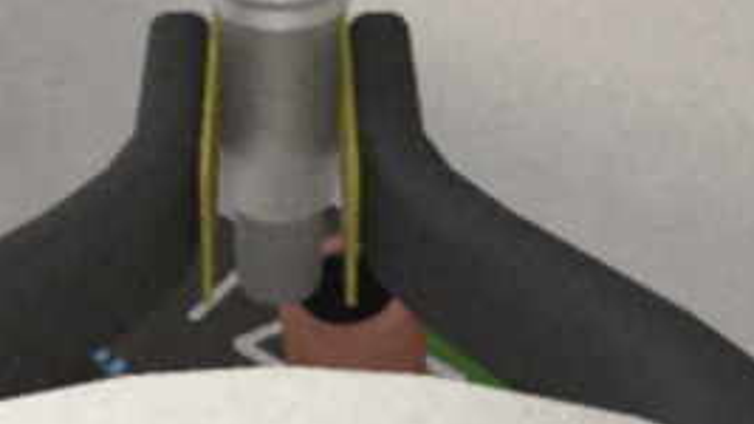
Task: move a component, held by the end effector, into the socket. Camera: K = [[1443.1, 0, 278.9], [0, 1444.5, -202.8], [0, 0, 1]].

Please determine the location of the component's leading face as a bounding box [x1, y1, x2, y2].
[239, 246, 319, 305]
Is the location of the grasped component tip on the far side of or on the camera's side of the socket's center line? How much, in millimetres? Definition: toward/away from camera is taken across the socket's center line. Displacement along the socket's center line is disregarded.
camera's side, 0.8 mm
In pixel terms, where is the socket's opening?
[346, 285]
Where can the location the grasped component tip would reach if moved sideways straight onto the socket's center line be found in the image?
[343, 258]
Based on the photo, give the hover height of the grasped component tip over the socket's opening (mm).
3.8 mm
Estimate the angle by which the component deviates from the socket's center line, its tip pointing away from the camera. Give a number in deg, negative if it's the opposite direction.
-1
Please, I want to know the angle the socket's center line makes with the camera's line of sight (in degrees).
45 degrees
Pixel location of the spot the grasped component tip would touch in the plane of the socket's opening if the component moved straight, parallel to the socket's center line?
[284, 302]
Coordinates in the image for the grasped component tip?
[279, 275]
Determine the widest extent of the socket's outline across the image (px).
95 px
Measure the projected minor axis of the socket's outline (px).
71 px
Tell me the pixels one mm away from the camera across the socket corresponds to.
7.2
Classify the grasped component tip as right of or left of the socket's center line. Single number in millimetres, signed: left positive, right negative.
6.7
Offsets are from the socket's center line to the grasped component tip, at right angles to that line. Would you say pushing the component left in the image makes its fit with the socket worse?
Yes
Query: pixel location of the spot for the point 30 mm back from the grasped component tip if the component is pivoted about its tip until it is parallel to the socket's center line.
[239, 36]
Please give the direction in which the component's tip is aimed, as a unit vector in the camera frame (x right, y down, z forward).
[0.00, 0.90, 0.43]
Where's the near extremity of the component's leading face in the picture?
[283, 305]
